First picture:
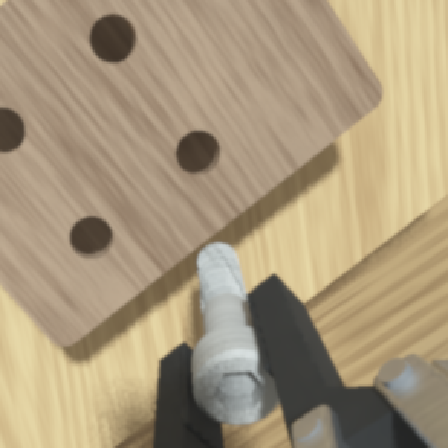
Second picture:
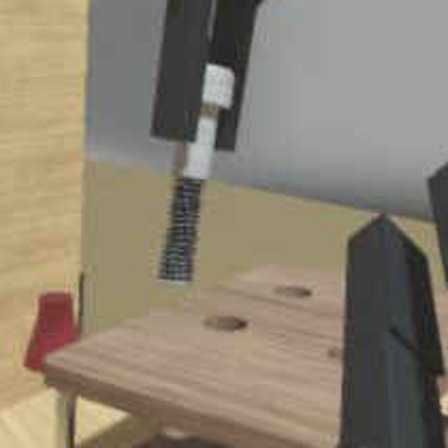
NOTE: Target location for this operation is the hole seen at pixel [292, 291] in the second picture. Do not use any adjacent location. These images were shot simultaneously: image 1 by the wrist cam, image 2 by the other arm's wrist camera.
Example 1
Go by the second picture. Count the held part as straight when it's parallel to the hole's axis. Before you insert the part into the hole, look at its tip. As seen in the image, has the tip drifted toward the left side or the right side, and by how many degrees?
The left side, 5 degrees
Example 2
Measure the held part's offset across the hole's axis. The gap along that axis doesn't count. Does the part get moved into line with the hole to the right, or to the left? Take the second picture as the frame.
right
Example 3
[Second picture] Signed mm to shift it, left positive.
-36.7 mm
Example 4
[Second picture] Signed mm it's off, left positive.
36.7 mm
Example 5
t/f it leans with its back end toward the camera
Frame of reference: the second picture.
false
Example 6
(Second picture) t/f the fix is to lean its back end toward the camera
true
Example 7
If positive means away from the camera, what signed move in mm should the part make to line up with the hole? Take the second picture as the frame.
+6.1 mm
